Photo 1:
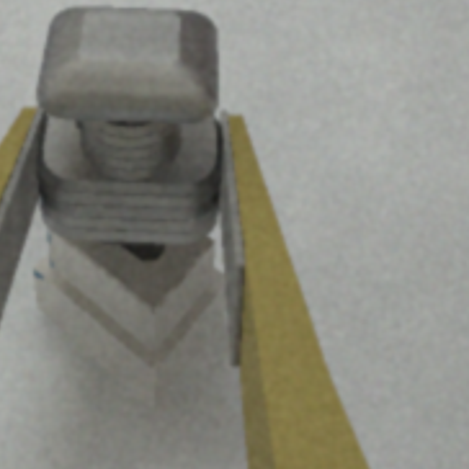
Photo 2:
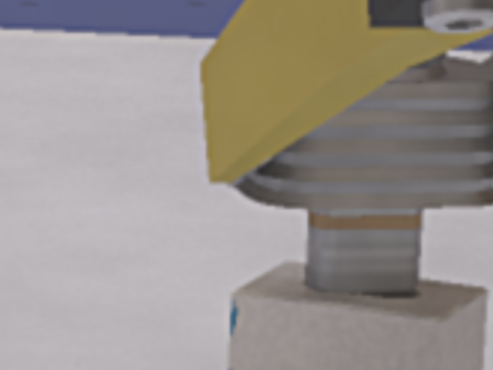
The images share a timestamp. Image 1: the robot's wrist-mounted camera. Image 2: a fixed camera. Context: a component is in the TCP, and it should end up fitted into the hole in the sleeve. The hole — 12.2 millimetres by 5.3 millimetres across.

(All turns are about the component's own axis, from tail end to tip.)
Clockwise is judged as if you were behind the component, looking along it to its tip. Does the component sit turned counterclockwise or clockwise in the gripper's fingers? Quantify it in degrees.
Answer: 0 degrees
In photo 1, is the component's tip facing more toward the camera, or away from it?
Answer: away
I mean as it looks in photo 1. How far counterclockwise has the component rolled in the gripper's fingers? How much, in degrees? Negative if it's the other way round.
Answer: 0
